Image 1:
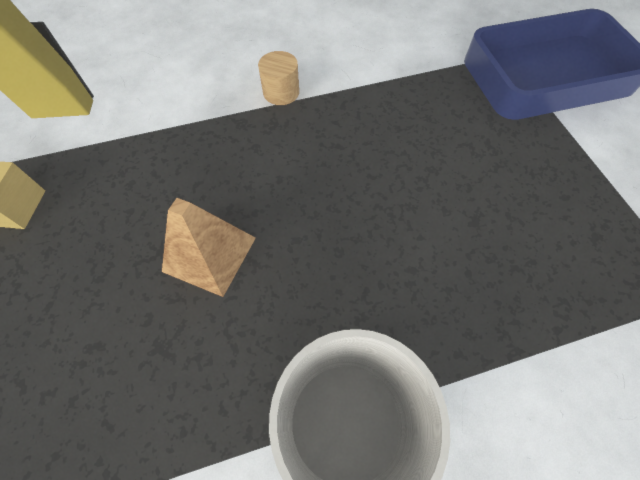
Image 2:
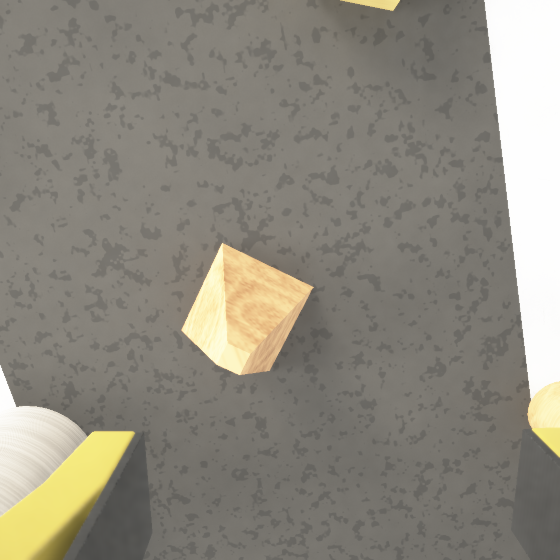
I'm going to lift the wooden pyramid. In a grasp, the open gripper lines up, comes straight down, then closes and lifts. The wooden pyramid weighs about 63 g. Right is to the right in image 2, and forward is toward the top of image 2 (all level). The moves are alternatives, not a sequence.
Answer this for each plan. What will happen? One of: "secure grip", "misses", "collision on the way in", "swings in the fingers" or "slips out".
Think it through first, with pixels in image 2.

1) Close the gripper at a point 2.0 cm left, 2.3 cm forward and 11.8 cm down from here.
Open fingertips: (176, 266) and (345, 264)
Their height above the table: 5.6 cm
Way in: clear.
Between the pads: nothing. They close 1.0 cm to the side of it.
Answer: misses

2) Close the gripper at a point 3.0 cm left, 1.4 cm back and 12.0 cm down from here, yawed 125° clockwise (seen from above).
Open fingertips: (195, 402) and (285, 277)
Their height above the table: 5.4 cm
Way in: clear.
The fingers overlap it by 2.2 cm from their tips.
Width at the pads: 2.7 cm
Once gripped, the pads press on it about 20° from head-on.
Weight: about 63 g
Center of mass: (243, 320), 0.0 cm horizontally from the middle of where it's gripped
The pads can hold that.
Answer: secure grip
